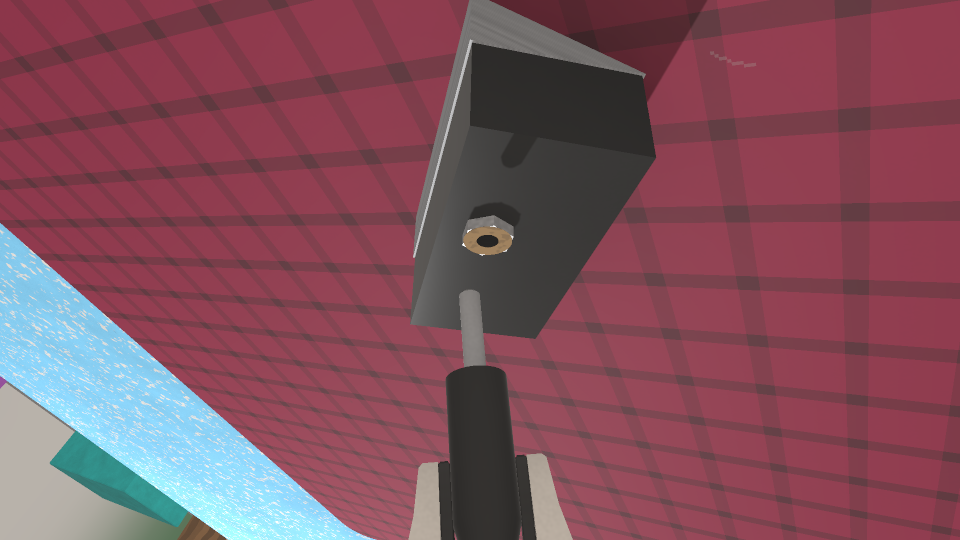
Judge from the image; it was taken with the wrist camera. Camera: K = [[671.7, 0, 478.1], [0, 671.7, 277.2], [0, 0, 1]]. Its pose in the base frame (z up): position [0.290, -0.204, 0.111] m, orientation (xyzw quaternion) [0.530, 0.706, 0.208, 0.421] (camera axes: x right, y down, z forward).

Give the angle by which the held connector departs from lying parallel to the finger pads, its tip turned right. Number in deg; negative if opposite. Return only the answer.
0

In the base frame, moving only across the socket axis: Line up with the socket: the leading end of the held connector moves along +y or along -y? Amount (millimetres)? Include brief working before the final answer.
Move right ≈ 3.5 mm, along [-0.08, 0.93, -0.36]
Move to the far side ≈ -2.4 mm, along [1.00, 0.05, -0.08]
y: 3.5 × 0.93 + -2.4 × 0.05 = 3.1 mm
Answer: +y, 3.1 mm

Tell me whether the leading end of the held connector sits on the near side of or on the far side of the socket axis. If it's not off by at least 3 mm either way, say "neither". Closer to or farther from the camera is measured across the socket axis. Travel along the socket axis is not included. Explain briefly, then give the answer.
Tip at (469, 292), socket at (487, 240)
Gap along the axis ≈ 10.6 mm
Pushed straight in, it lands at (470, 247)
Its miss has a component of 6.8 px to the far side
Scale that way ≈ 2.85 px/mm
Offset = 6.8 / 2.85 = 2.4 mm
Answer: neither

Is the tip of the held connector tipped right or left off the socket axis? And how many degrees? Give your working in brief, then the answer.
Tip at (469, 292)
30 mm back along its center line: (481, 443)
If it were straight, that would be at (465, 445)
The difference has a component of 15.4 px right
At about 5.9 px/mm, that's 15.4 / 5.9 = 2.6 mm
Its back end leans asin(2.6 / 30) = 5° that way, so its tip points left
Answer: left, 5 degrees

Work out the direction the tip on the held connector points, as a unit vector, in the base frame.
[-0.04, -0.45, -0.89]

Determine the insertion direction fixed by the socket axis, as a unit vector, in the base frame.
[-0.06, -0.37, -0.93]

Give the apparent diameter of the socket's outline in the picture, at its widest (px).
22 px

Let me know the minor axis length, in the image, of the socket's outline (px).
13 px

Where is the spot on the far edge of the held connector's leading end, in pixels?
(469, 296)

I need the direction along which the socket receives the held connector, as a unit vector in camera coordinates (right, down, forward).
[0.01, -0.85, 0.53]

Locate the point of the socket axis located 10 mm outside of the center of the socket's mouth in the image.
(487, 283)

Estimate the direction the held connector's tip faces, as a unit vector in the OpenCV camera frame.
[-0.07, -0.84, 0.54]
